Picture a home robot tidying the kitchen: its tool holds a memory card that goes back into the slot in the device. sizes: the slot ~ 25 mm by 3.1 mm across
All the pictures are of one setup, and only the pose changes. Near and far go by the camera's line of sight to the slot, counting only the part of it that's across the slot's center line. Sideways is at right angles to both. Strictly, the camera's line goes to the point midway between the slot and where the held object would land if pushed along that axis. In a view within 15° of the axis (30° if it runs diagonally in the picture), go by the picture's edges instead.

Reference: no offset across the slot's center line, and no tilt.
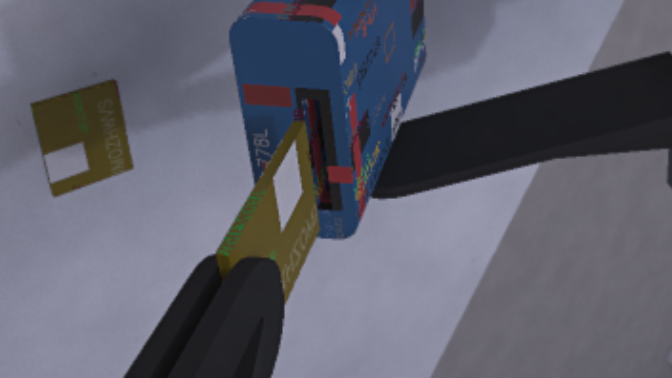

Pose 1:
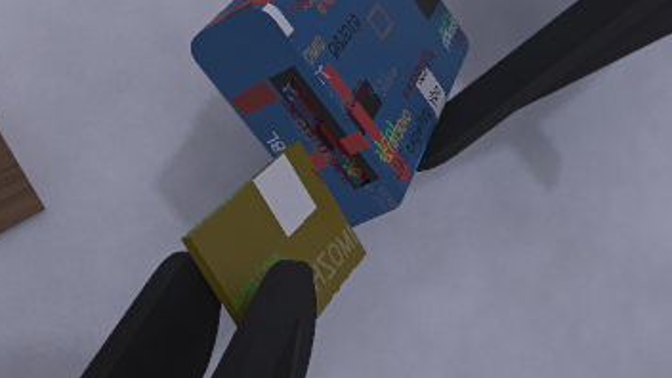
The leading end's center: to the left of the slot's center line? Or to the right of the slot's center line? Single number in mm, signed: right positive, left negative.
6.3
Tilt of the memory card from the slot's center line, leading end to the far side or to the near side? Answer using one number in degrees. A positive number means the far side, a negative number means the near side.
4
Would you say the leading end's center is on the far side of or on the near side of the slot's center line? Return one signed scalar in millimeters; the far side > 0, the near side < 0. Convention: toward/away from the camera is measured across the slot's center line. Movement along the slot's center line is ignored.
3.2
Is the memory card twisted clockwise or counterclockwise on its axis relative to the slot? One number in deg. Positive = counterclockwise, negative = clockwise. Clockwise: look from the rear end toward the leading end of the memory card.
-1
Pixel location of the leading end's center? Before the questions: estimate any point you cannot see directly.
[329, 198]

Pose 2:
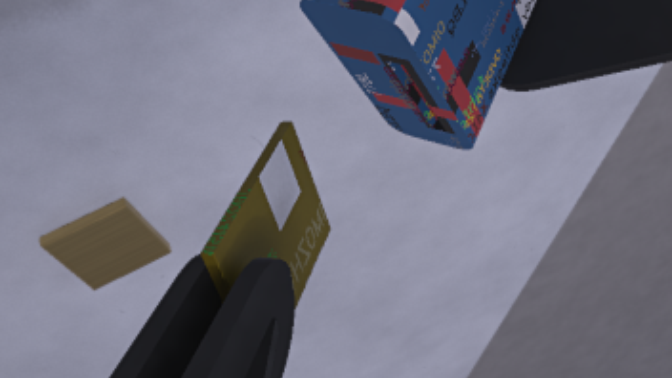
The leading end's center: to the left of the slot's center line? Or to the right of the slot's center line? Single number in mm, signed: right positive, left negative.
-11.5
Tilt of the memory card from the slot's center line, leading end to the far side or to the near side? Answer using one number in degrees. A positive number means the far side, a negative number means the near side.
34
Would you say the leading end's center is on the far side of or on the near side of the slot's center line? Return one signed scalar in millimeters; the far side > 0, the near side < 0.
9.9
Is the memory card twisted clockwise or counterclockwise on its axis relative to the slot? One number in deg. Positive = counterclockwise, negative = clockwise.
4
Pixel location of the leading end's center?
[307, 176]

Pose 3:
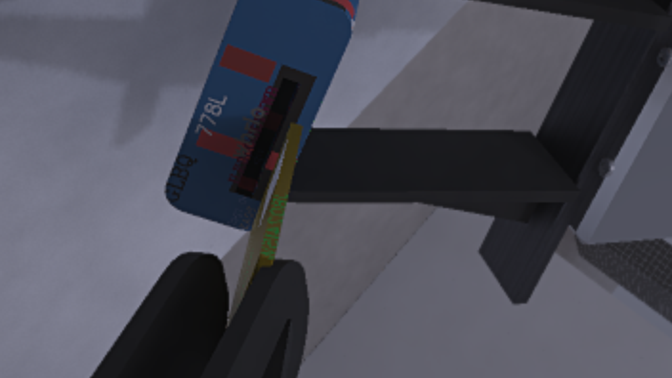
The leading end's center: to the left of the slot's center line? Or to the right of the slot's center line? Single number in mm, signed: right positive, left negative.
3.6
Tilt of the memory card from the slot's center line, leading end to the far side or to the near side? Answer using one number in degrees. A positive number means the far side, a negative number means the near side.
-5
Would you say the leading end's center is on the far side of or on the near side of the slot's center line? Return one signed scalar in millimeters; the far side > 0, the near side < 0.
5.7
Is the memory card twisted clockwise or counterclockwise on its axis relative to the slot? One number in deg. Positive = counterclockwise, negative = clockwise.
3
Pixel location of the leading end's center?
[277, 176]
